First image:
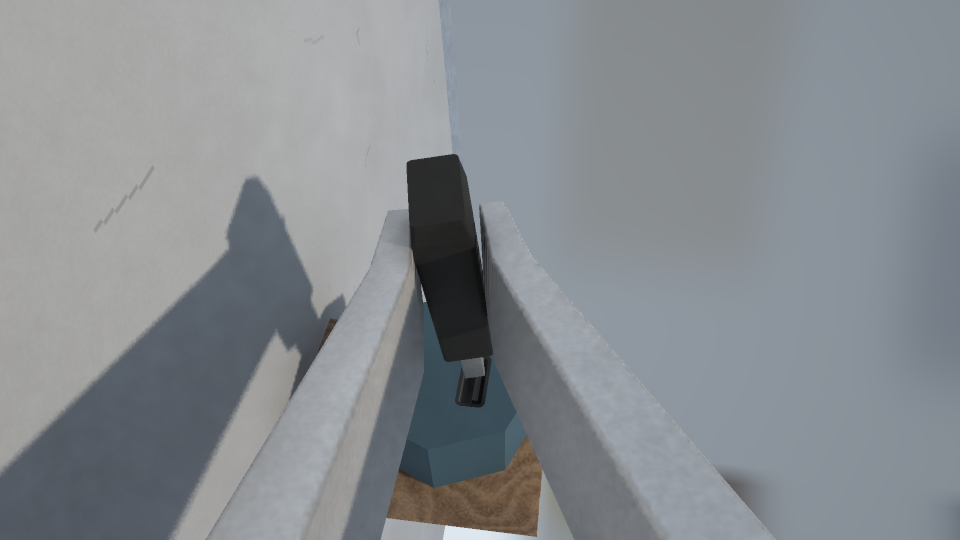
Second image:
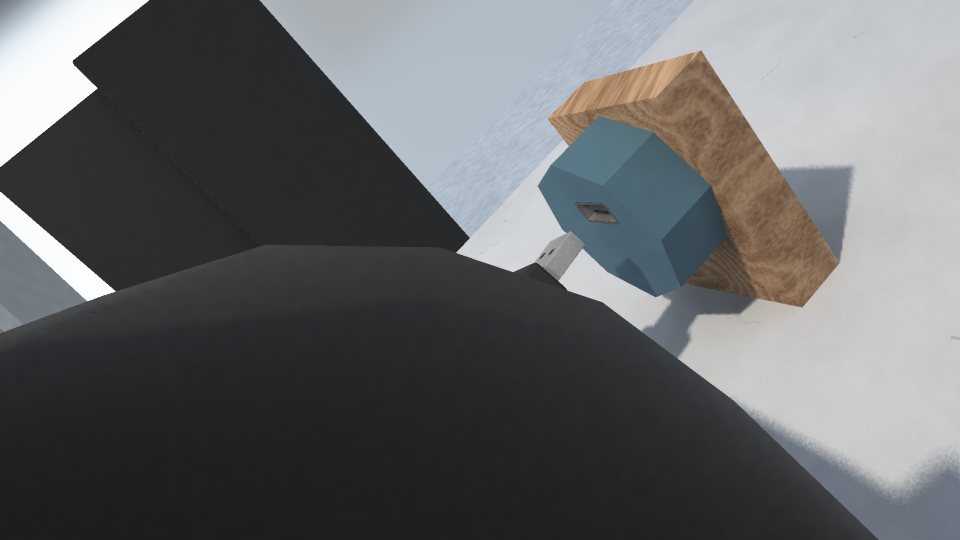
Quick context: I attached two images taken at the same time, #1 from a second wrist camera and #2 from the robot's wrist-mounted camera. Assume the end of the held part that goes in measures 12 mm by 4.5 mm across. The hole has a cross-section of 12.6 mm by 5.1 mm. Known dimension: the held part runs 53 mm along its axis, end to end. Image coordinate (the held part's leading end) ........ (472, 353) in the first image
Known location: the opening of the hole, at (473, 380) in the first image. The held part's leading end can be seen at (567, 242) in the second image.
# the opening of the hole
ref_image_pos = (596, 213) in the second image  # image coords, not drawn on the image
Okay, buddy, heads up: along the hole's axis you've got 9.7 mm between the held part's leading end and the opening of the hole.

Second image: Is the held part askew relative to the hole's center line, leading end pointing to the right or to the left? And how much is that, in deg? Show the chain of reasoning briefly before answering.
Leading end at (567, 242)
10 mm back along its center line: (543, 274)
If it were straight, that would be at (538, 272)
The difference has a component of 4.8 px to the right
At about 4.41 px/mm, that's 4.8 / 4.41 = 1.1 mm
Its rear end leans asin(1.1 / 10) = 6° that way, so its leading end points to the left
Answer: 6° left

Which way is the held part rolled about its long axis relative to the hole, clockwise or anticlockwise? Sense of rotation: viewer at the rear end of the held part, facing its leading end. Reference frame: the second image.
anticlockwise

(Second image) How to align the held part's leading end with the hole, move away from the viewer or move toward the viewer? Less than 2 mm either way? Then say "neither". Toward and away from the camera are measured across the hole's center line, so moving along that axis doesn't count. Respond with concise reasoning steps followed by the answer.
The second image: leading end at (567, 242), hole at (596, 213)
The first image: leading end at (472, 353), hole at (473, 380)
Let g be the gap along the axis, d the offset away from the second image's camera, and s the offset to the right in the second image
s ≈ -0.1 mm
In the second image it looks 9.2 mm out along the axis: 0.94 g + 0.35 d = 9.2
In the first image it looks 5.8 mm out along the axis: 0.58 g + 0.8 d - 0.17 s = 5.8
Solving: g = 9.7 mm, d = 0.2 mm
Answer: neither

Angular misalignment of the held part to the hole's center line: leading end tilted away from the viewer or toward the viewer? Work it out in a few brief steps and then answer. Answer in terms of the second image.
If it were straight, the held part would be seen about 73° from end-on
It's seen about 66° from end-on
Its rear end leans 73 - 66 = 7° toward the viewer, so its leading end points away from the viewer
Answer: away
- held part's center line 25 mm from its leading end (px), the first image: (457, 289)
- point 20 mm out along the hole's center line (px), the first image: (470, 324)
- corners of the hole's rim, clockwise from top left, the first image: (466, 356), (488, 358), (481, 404), (458, 402)
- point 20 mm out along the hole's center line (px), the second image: (538, 273)
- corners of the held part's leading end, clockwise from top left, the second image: (550, 240), (571, 230), (586, 243), (564, 253)
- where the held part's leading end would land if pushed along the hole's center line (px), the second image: (595, 213)
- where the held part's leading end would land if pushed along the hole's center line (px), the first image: (473, 379)
